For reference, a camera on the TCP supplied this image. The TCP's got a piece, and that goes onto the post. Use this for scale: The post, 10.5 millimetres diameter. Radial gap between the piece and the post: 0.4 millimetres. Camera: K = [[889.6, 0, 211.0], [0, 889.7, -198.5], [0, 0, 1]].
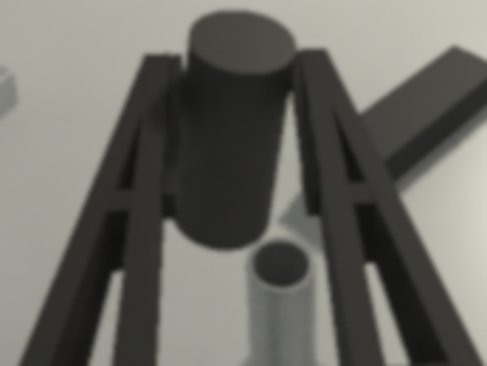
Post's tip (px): (280, 263)
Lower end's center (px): (220, 212)
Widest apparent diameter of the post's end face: 71 px
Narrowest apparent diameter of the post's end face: 58 px
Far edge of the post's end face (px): (278, 235)
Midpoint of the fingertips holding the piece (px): (235, 62)
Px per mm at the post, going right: 6.7
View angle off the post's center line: 43 degrees
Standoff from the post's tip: 10.4 mm
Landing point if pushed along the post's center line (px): (222, 268)
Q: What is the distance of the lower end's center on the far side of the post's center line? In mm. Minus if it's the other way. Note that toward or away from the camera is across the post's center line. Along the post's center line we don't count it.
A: -0.6
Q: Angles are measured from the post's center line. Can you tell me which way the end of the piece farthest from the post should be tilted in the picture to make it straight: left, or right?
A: Left
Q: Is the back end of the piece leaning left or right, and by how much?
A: Right, 8°
